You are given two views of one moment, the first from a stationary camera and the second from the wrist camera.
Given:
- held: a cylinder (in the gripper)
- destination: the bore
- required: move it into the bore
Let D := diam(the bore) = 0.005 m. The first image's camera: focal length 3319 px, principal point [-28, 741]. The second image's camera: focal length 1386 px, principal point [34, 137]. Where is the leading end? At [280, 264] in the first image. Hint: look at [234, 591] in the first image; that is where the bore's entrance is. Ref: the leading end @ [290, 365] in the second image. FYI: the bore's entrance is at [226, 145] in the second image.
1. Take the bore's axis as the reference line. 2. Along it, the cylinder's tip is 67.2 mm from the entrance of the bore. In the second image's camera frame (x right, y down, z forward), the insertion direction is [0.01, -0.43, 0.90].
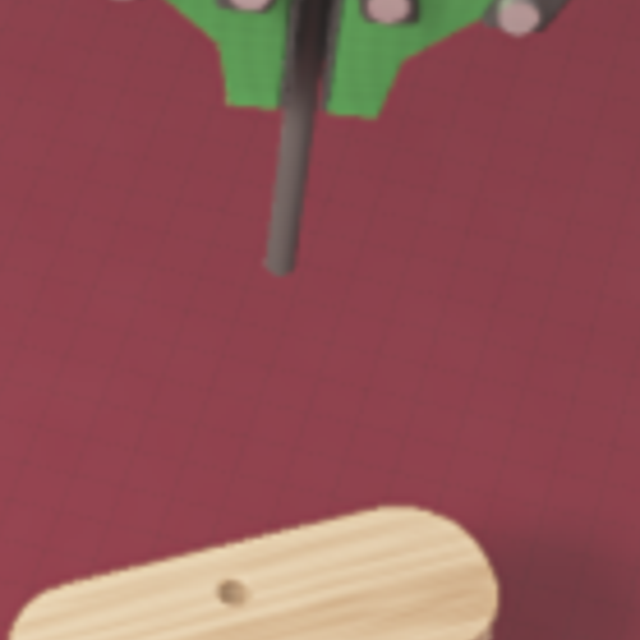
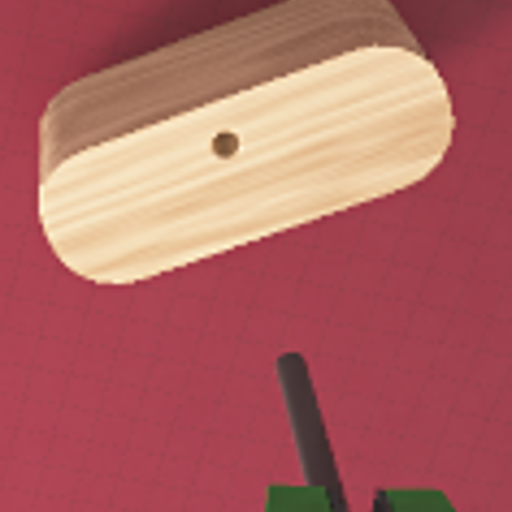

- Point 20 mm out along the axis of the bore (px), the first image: [246, 502]
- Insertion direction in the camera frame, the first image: [-0.02, 0.60, 0.80]
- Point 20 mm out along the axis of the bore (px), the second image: [240, 198]
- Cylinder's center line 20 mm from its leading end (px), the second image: [318, 463]
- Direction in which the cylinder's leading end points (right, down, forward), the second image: [0.01, -0.43, 0.90]
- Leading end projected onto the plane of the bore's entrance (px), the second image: [229, 142]
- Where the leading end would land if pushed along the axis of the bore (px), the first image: [238, 588]
